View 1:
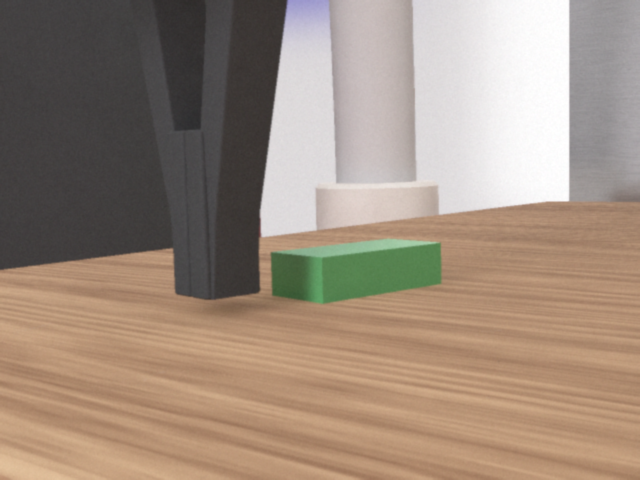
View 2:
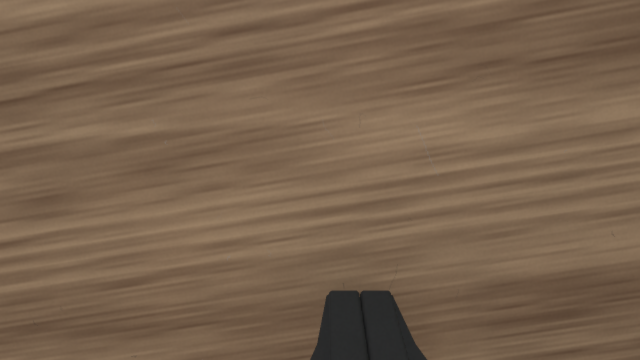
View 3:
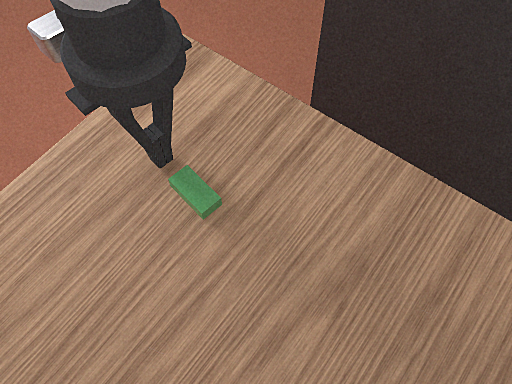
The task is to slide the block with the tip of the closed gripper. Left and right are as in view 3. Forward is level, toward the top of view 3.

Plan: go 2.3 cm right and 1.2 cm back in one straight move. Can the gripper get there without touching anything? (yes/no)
no
